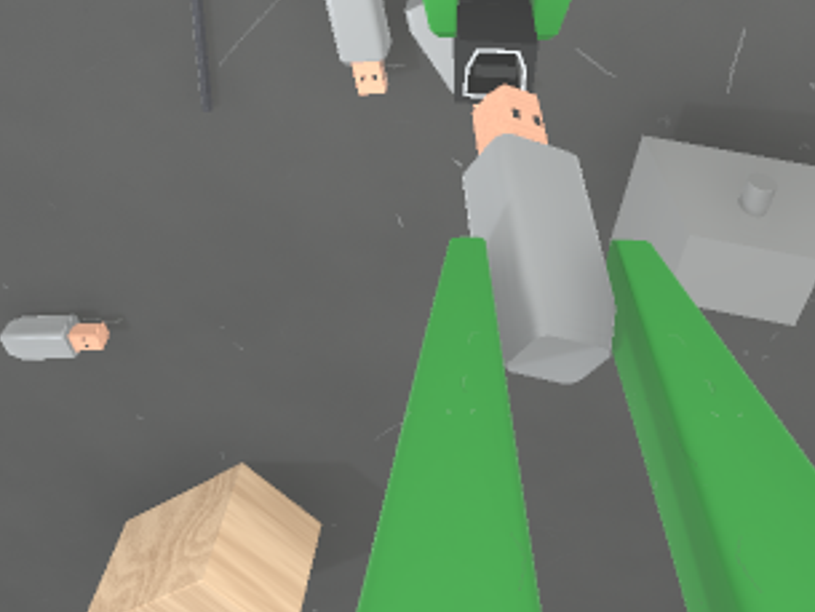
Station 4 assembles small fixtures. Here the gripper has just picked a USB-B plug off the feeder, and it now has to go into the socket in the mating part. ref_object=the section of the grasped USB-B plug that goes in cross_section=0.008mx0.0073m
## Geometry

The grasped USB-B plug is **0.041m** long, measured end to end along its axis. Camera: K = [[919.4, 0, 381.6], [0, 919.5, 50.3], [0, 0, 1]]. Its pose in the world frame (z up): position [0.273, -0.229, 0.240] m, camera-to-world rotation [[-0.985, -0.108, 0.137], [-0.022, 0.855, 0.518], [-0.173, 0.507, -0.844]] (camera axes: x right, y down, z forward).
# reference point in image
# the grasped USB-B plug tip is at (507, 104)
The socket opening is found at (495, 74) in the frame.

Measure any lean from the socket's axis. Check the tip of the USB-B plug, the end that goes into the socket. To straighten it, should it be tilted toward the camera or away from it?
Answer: Away from it

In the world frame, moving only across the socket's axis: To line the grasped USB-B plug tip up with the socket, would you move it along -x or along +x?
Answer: +x

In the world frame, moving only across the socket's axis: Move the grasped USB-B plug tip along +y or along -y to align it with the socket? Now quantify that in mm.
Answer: -y, 0.5 mm

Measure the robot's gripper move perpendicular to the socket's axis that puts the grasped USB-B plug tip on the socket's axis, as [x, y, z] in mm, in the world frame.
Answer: [1.4, -0.5, 0.2]

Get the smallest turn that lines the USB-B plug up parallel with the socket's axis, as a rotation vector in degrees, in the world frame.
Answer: [13, 6, 2]

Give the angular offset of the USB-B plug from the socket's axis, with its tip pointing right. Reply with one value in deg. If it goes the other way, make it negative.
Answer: -3.7

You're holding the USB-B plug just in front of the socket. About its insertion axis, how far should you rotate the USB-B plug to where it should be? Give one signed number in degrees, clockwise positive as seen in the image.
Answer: -25.3°

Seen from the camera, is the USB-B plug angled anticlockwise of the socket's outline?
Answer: No

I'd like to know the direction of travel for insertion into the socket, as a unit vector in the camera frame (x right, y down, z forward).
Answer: [0.06, -0.50, 0.87]

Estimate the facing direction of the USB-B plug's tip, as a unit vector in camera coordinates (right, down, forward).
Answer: [-0.04, -0.68, 0.73]

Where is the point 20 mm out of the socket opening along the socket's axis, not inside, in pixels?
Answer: (502, 150)

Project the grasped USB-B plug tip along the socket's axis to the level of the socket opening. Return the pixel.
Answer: (504, 77)
